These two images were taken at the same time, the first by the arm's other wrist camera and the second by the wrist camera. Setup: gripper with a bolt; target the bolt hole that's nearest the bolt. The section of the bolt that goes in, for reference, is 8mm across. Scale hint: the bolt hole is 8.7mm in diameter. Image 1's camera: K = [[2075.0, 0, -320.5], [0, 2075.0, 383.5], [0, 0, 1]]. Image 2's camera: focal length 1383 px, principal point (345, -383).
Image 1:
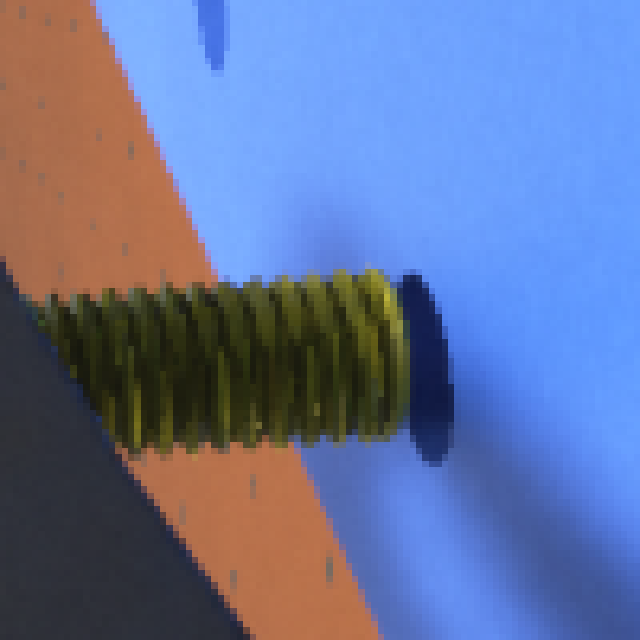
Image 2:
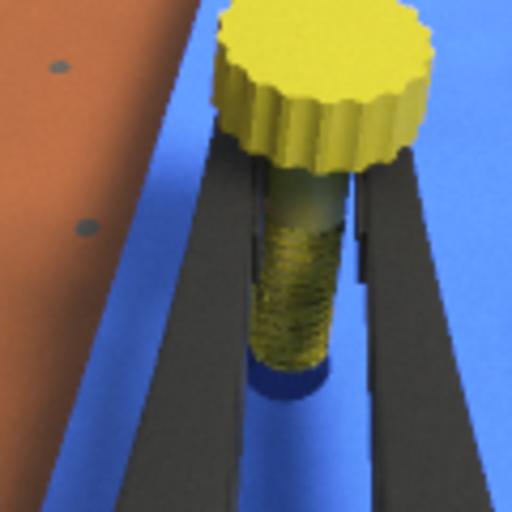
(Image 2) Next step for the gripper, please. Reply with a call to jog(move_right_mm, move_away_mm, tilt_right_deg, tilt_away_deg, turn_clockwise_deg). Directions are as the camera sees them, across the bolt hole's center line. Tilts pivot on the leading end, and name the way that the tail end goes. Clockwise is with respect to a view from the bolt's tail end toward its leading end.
jog(-0.2, -1.4, -3, 0, 0)
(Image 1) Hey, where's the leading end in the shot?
(384, 354)
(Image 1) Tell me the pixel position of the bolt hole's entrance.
(421, 368)
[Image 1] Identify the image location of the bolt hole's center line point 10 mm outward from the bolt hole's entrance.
(192, 396)
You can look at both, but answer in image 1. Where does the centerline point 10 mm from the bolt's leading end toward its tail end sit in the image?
(158, 371)
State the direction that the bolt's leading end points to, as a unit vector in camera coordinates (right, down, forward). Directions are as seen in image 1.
[1.00, -0.07, -0.05]
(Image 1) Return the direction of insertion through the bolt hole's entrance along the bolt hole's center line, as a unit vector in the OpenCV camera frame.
[0.99, -0.12, -0.07]
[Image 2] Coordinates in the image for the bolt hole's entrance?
(285, 362)
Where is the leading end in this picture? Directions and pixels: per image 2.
(288, 340)
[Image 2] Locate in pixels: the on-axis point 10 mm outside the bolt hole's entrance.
(290, 275)
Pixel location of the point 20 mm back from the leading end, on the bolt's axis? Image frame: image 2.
(310, 163)
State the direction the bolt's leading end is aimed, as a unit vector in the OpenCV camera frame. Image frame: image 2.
[-0.11, 0.95, 0.30]
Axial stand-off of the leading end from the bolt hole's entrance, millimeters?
1.2 mm
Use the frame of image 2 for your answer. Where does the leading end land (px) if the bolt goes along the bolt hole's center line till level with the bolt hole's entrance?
(287, 351)
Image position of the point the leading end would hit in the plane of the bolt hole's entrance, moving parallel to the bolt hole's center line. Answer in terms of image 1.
(412, 351)
